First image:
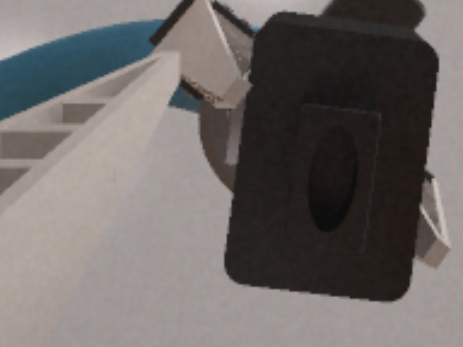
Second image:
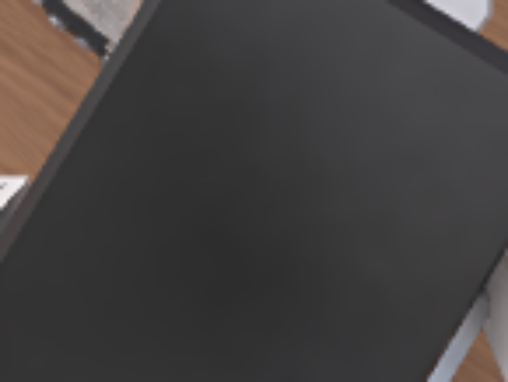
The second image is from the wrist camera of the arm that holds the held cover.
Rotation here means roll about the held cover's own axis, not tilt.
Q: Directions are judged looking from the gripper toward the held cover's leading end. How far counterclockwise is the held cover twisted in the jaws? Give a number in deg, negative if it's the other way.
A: -31
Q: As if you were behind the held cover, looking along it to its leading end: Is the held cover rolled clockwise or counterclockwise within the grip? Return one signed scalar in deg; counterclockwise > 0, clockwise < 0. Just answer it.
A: -31
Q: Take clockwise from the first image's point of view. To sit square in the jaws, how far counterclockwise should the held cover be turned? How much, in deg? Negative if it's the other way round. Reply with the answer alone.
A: -31
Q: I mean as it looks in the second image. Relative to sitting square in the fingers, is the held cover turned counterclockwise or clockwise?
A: Clockwise
